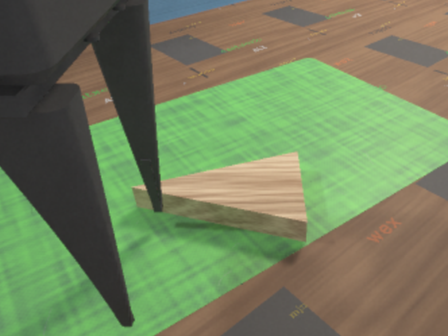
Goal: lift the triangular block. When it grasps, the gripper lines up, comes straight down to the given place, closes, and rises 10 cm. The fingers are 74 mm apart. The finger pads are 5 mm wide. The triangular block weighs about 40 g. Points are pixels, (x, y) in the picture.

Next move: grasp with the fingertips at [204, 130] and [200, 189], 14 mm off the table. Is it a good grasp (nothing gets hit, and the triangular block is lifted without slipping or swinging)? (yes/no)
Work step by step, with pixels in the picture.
Way in: a finger hits the triangular block at [196, 188].
Answer: no
